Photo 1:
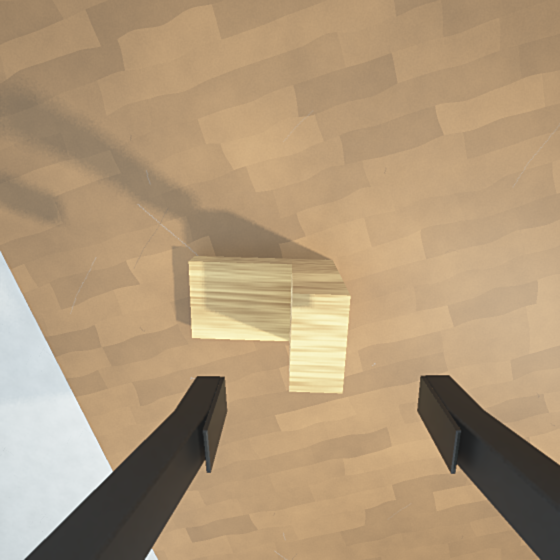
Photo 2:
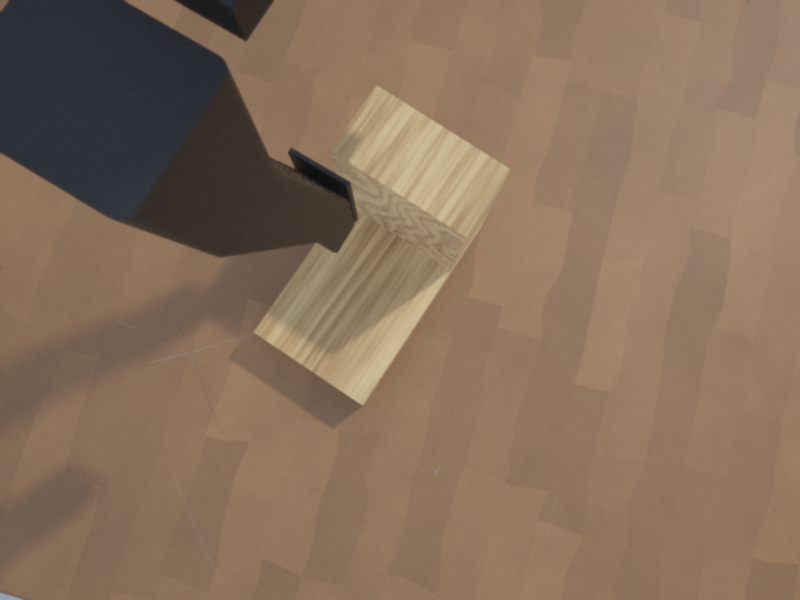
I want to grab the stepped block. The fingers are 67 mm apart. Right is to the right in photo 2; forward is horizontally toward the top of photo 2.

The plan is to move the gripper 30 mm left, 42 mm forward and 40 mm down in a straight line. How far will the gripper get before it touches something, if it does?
All the way
